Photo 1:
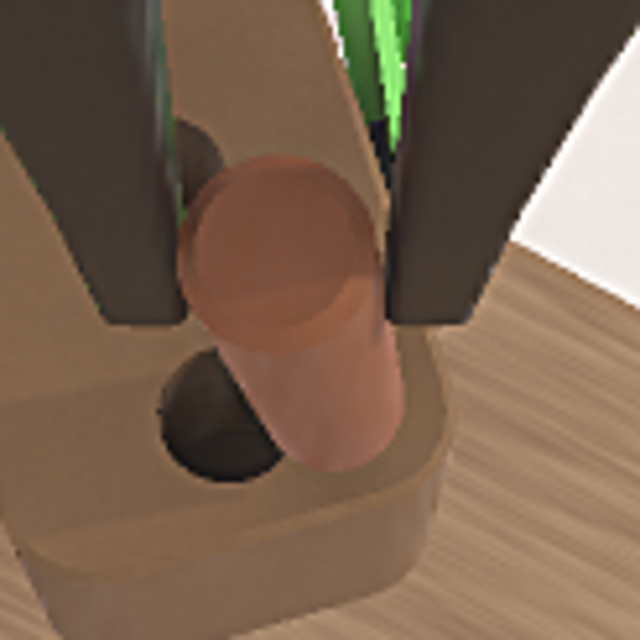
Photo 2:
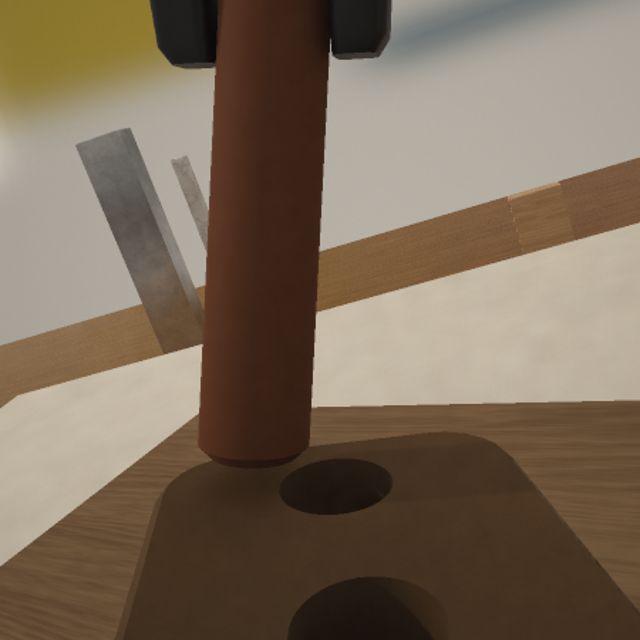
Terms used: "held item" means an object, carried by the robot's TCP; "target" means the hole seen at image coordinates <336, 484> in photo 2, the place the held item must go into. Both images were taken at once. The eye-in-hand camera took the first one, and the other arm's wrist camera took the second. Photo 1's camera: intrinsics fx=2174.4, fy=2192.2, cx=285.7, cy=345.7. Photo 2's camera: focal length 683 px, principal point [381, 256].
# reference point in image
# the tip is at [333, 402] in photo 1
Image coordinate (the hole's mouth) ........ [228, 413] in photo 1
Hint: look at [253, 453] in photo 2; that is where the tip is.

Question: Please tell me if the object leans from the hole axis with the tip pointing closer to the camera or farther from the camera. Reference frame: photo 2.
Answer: closer
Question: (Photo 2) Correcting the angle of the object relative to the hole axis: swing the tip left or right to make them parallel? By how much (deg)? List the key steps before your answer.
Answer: Tip at [253, 453]
30 mm back along its center line: [267, 178]
If it were straight, that would be at [231, 177]
The difference has a component of 34.5 px right
At about 9.69 px/mm, that's 34.5 / 9.69 = 3.6 mm
Its back end leans asin(3.6 / 30) = 7° that way, so its tip points left
=> right, 7°
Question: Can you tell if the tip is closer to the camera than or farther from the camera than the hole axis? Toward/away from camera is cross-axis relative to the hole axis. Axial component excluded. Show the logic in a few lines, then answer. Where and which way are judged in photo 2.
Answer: Photo 2: tip at [253, 453], hole at [336, 484]
Photo 1: tip at [333, 402], hole at [228, 413]
Let g be the gap along the axis, d the offset away from photo 2's camera, and s the offset to the right in photo 2
s ≈ -8.6 mm
In photo 2 it looks 3.9 mm out along the axis: 0.89 g + 0.46 d + 0.03 s = 3.9
In photo 1 it looks 0.2 mm out along the axis: 0.3 g - 0.94 d - 0.17 s = 0.2
Solving: g = 3.4 mm, d = 2.4 mm
=> farther
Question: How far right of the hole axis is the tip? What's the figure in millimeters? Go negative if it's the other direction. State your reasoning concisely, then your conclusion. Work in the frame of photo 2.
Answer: Tip at [253, 453], hole at [336, 484]
Gap along the axis ≈ 3.4 mm
Pushed straight in, it lands at [256, 483]
Its miss has a component of 79.7 px left
Scale that way ≈ 9.28 px/mm
Offset = 79.7 / 9.28 = 8.6 mm
=> -8.6
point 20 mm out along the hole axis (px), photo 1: [222, 336]
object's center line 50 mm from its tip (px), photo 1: [284, 275]
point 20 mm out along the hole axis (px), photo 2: [325, 304]
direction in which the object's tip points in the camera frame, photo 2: [-0.05, 1.00, 0.03]
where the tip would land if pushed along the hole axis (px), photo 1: [332, 414]
